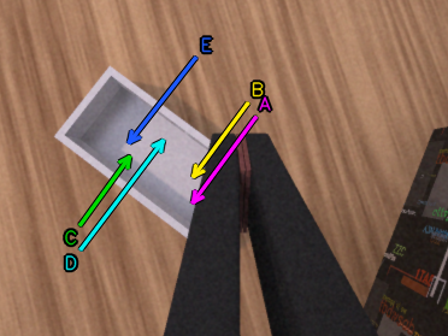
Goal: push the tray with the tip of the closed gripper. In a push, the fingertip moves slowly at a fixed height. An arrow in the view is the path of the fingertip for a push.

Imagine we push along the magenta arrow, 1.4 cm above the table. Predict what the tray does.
It slides, and turns clockwise by about 45° (seen from above).
